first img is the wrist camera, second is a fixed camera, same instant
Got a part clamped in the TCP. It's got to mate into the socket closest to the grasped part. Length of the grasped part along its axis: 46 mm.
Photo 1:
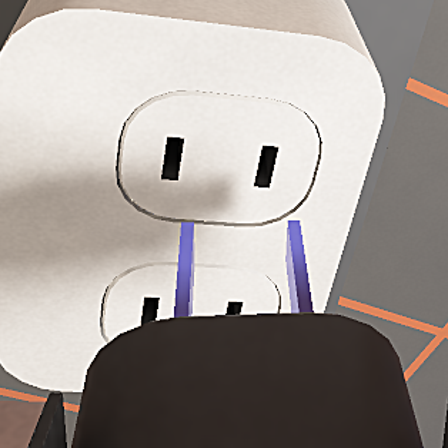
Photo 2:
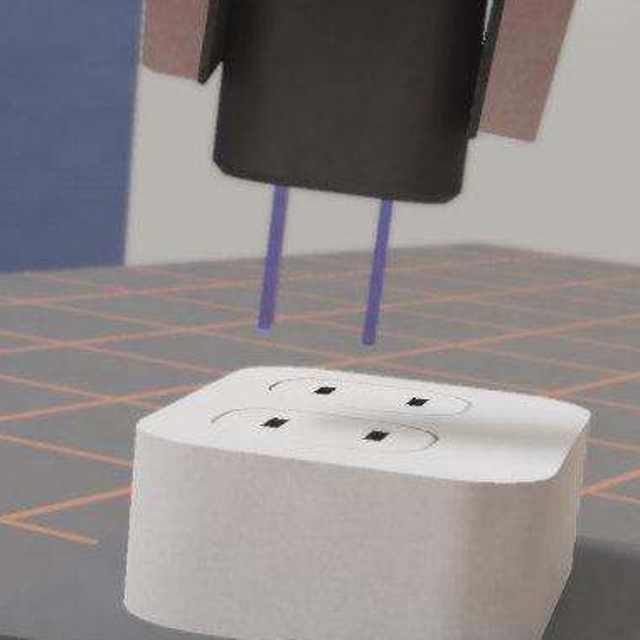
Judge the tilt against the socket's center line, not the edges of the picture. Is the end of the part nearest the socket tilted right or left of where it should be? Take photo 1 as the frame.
right

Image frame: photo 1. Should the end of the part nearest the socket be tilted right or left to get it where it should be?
left

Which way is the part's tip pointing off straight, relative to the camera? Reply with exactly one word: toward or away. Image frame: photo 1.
away

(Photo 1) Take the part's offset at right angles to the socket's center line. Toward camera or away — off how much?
3.1 mm away from the camera.

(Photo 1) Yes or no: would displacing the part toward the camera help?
Yes

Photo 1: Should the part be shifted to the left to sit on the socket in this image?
Yes

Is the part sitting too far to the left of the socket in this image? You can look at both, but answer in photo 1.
No

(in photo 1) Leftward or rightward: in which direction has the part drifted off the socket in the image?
Rightward

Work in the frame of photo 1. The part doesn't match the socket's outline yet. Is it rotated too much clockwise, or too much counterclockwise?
It's rotated too much counterclockwise.

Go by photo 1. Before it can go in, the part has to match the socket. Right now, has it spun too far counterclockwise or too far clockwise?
counterclockwise
